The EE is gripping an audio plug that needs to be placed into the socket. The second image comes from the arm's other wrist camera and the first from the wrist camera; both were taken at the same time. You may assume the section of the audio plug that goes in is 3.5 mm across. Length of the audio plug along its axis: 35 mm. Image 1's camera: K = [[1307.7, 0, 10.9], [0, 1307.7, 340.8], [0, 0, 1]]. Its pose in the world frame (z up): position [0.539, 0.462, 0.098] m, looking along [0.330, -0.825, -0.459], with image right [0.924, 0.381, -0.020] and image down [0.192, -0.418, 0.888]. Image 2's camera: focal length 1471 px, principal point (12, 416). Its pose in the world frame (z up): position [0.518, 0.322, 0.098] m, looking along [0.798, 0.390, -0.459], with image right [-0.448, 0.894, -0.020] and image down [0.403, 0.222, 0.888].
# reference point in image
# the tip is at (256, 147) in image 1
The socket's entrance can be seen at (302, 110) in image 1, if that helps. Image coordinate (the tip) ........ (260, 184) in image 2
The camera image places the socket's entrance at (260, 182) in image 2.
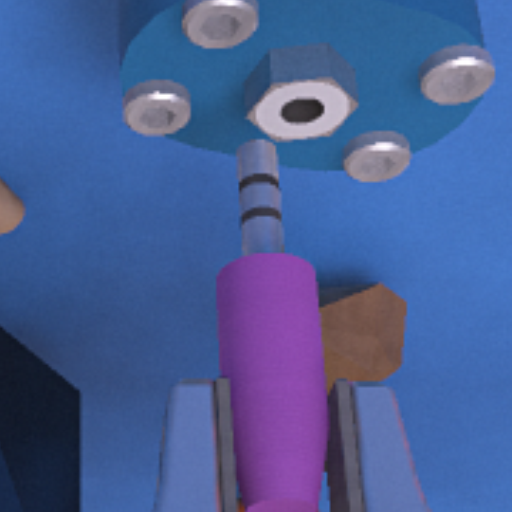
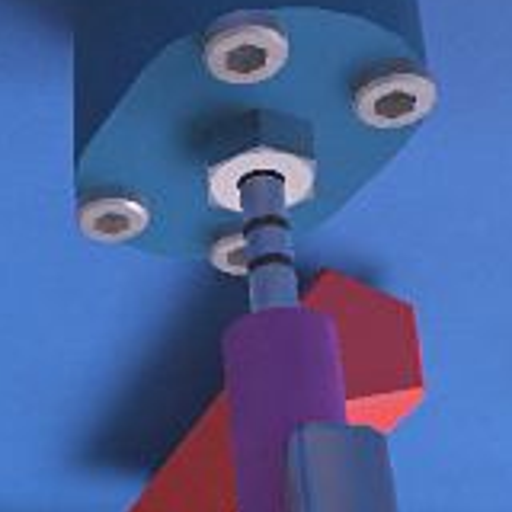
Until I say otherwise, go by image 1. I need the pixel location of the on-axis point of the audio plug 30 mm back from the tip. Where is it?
(277, 452)

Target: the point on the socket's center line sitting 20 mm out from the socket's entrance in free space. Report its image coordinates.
(321, 304)

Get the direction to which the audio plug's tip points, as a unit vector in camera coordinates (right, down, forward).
[0.04, -0.87, 0.49]

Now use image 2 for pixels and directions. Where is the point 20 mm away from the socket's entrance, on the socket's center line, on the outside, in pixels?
(276, 396)

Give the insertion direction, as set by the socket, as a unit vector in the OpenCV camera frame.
[0.02, -0.89, 0.46]

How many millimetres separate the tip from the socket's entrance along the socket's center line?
3 mm

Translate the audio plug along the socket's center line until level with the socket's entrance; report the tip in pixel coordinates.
(258, 150)

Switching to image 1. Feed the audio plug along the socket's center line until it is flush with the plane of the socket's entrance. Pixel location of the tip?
(253, 117)

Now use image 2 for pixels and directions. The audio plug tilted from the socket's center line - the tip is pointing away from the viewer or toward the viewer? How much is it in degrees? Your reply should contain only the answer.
0°

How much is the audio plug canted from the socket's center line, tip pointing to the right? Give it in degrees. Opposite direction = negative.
-2

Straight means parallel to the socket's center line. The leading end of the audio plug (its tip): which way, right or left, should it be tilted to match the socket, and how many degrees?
Right, 2°

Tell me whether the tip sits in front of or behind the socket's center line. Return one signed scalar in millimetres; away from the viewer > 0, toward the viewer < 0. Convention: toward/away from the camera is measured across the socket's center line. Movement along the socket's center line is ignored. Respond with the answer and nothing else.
-4

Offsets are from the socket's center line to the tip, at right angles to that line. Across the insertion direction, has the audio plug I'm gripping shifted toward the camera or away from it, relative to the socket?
It has shifted toward the camera.

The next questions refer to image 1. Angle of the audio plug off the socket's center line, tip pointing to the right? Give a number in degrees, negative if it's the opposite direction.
0

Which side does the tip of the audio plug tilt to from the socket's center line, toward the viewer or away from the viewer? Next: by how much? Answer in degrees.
away, 2°
